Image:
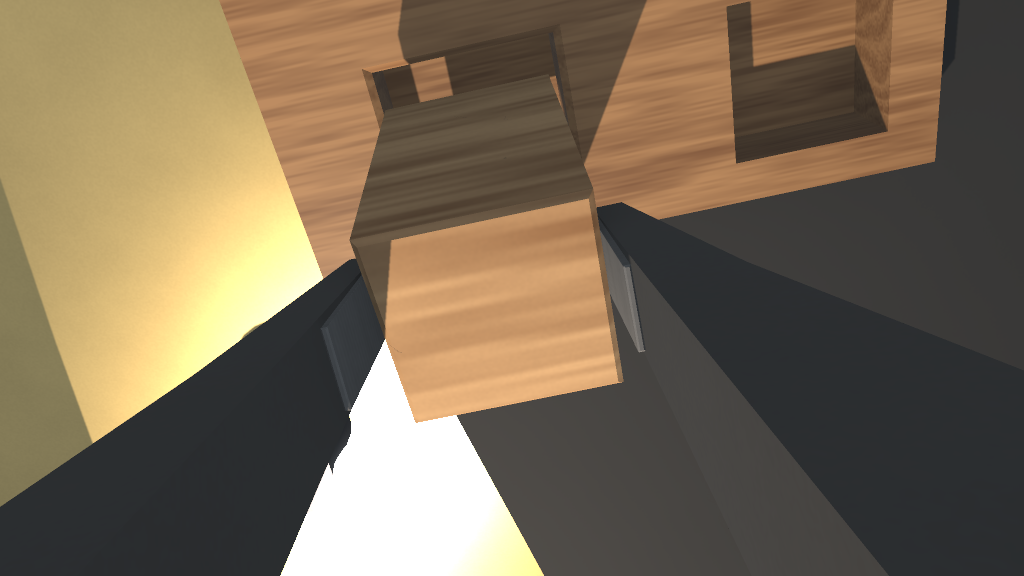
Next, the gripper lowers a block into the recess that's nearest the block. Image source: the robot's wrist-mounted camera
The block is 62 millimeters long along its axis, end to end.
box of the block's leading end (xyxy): [391, 78, 569, 246]
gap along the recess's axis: 1.0 cm
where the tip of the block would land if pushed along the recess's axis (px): (483, 153)
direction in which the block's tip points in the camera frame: [-0.06, -0.51, 0.86]
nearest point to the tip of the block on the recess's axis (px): (483, 156)
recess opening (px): (482, 143)
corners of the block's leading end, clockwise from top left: (391, 112), (544, 78), (569, 217), (431, 246)
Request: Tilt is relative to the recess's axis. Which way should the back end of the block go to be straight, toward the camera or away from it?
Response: Toward the camera, by 3°.
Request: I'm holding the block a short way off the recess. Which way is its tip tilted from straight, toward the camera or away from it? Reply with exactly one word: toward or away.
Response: toward
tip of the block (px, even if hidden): (484, 167)
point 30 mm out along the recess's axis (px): (485, 188)
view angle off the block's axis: 22°
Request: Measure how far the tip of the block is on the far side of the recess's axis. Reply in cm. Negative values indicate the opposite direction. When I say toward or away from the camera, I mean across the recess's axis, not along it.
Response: +0.3
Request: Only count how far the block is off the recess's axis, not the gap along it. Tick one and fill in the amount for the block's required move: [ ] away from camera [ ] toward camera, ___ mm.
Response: Toward camera, 3 mm
